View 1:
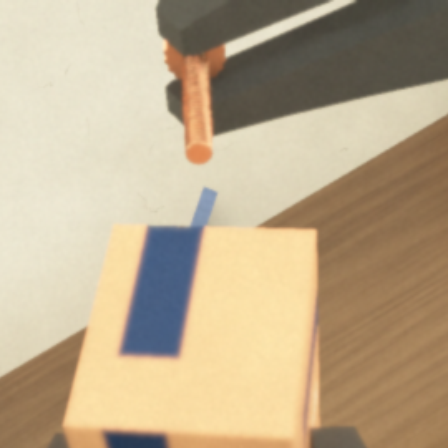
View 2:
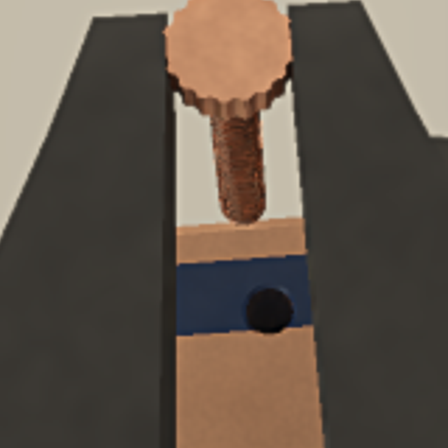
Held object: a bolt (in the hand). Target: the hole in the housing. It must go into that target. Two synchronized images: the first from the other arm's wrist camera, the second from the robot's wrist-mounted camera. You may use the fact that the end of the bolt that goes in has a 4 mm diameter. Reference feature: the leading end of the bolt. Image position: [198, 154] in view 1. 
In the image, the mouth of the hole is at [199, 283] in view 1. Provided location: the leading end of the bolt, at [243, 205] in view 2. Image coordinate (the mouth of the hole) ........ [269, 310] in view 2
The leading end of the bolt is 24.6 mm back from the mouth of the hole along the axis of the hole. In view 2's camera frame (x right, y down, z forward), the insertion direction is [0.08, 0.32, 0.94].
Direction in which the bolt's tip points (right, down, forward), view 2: [0.03, 0.47, 0.88]
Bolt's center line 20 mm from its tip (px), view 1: [195, 72]
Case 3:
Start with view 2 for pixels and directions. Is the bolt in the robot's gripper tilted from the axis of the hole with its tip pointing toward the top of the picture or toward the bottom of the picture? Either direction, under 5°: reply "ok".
Down
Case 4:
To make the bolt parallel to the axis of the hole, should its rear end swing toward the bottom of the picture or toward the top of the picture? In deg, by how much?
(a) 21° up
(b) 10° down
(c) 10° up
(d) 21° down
b
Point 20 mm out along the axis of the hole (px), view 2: [251, 259]
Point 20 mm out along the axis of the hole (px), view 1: [219, 177]
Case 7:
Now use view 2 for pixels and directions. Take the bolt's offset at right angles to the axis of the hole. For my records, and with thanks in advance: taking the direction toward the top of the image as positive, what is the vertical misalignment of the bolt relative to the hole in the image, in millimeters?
+3.5 mm
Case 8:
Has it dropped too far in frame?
No
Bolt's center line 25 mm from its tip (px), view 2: [230, 58]
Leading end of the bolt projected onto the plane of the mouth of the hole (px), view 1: [173, 282]
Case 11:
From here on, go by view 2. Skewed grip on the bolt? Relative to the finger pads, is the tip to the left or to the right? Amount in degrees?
0°
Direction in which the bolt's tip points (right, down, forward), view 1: [0.03, 0.79, -0.62]
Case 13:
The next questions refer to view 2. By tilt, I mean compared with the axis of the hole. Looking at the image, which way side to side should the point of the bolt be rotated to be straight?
Right
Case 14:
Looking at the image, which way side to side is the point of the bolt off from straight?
Left
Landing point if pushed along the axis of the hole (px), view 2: [266, 275]
